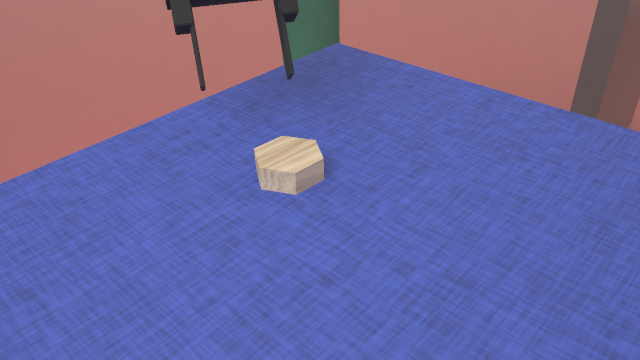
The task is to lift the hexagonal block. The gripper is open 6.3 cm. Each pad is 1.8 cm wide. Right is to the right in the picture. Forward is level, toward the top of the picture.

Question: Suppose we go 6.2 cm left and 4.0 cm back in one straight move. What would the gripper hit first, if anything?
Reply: Nothing
